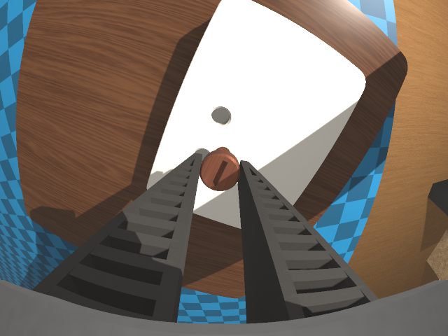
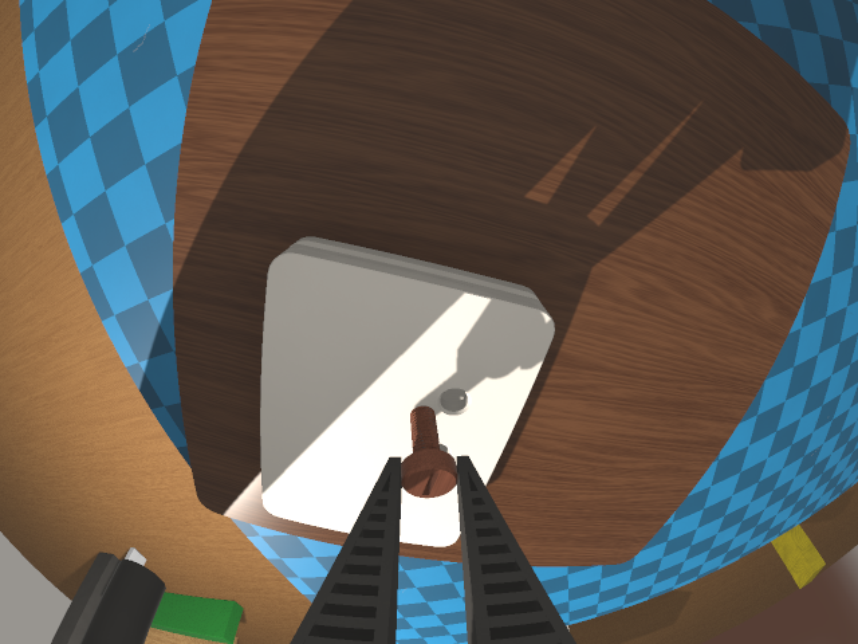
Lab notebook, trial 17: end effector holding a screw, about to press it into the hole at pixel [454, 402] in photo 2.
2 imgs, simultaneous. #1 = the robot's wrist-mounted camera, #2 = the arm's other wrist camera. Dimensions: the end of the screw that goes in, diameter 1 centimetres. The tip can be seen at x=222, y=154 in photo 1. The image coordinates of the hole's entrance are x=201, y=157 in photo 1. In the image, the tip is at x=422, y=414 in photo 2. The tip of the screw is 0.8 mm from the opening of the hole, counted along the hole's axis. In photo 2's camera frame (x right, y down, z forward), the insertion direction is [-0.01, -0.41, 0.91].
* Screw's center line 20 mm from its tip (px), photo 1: x=221, y=164
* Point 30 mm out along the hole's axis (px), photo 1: x=196, y=182
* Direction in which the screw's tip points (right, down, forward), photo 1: [0.05, -0.32, 0.95]
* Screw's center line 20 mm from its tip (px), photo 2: x=426, y=453
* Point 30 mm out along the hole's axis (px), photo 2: x=460, y=455
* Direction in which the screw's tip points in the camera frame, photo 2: [-0.09, -0.52, 0.85]
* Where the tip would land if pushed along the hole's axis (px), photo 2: x=422, y=412
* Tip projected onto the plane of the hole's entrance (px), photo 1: x=222, y=153
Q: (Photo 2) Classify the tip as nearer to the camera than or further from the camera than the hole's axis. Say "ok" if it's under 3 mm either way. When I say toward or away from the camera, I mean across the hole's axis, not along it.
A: Further
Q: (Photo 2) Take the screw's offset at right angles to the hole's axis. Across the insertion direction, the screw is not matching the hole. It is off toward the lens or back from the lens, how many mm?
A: Back from the lens, 4.4 mm.
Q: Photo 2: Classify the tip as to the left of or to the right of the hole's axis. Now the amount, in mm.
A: 12.6 mm left
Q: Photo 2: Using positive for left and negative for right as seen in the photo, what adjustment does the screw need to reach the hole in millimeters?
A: -12.6 mm
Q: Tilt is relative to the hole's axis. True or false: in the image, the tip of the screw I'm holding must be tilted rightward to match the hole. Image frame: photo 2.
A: True
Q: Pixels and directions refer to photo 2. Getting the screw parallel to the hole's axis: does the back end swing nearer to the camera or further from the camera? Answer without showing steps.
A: Nearer
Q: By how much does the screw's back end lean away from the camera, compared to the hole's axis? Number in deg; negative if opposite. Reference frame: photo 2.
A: 7.5
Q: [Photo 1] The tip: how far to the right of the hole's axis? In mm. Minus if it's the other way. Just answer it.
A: 12.7
